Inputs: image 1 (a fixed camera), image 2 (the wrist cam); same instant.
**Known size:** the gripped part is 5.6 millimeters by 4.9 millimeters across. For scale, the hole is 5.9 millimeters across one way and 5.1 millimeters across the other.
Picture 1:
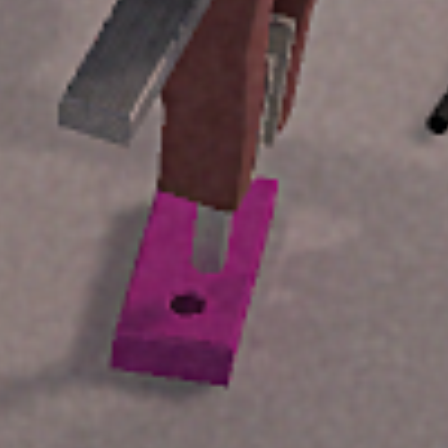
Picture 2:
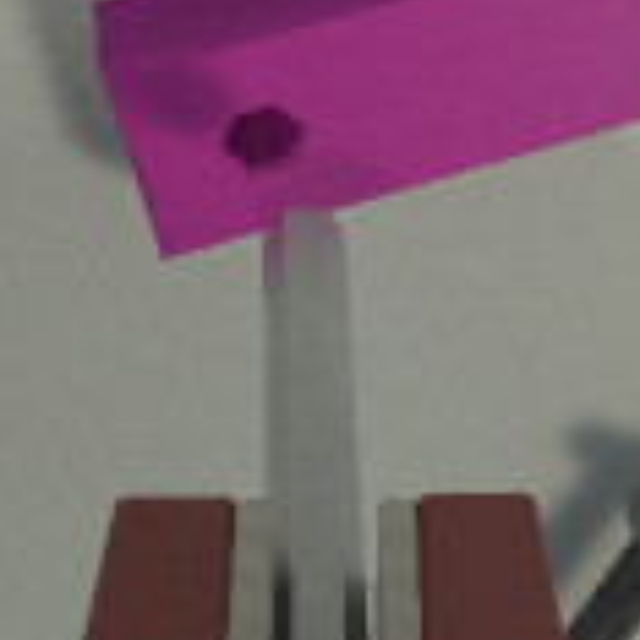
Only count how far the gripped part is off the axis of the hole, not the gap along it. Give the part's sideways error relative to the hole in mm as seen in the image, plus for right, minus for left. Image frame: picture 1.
+2 mm
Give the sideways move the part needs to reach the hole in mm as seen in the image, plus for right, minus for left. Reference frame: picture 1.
-2 mm
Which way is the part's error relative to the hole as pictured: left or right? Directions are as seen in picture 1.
Right
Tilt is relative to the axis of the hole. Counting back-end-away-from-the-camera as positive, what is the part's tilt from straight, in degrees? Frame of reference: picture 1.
-7 degrees
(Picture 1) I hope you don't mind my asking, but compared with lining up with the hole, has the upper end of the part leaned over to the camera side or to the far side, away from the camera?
Camera side
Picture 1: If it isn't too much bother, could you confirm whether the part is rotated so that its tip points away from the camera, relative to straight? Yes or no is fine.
Yes
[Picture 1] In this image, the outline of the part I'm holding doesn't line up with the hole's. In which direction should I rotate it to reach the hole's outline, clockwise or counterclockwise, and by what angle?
Counterclockwise, 13°.
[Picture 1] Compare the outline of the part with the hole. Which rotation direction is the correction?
Counterclockwise
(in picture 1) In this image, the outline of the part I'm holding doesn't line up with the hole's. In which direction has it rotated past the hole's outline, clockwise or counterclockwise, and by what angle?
Clockwise, 13°.
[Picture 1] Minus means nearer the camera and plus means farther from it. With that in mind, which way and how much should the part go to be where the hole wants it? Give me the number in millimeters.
-1 mm
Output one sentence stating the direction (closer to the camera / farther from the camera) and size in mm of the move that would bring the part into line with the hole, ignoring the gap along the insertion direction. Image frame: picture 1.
Move it 1 mm closer to the camera.
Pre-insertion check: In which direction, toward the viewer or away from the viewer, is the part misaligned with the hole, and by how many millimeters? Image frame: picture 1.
Away from the viewer, 1 mm
